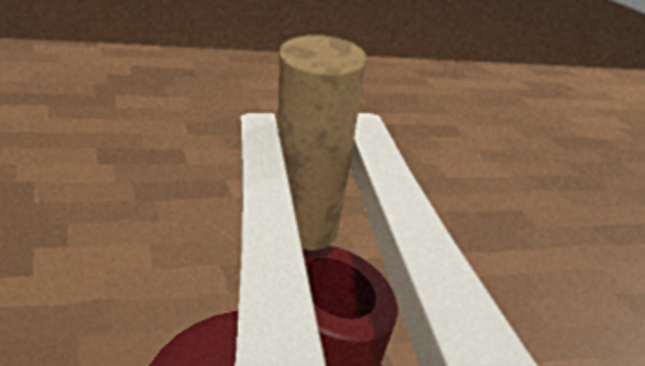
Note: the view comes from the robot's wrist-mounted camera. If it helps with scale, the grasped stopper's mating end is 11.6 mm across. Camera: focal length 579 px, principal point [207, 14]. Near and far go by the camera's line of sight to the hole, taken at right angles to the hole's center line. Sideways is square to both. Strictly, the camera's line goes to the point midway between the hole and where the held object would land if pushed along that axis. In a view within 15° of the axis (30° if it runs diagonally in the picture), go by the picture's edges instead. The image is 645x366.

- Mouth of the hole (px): [337, 286]
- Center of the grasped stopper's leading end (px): [307, 226]
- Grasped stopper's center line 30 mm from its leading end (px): [321, 67]
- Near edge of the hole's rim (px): [331, 314]
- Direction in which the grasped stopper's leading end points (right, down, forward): [0.00, 0.92, 0.40]
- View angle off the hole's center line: 49 degrees
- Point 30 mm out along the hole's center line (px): [386, 121]
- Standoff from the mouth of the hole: 4.5 mm
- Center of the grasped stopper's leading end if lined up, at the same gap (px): [344, 263]
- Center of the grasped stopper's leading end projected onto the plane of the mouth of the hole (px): [301, 248]

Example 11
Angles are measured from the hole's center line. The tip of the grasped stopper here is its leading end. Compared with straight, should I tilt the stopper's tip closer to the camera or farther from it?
Closer to the camera.

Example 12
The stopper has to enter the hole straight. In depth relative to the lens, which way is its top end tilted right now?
Toward the lens

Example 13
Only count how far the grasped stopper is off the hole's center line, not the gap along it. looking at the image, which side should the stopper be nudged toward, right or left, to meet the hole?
right

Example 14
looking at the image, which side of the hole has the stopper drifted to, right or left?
left

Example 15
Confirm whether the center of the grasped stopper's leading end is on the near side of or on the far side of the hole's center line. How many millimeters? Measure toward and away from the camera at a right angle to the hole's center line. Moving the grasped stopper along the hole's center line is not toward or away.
Far side, 5.4 mm

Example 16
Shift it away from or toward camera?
Toward
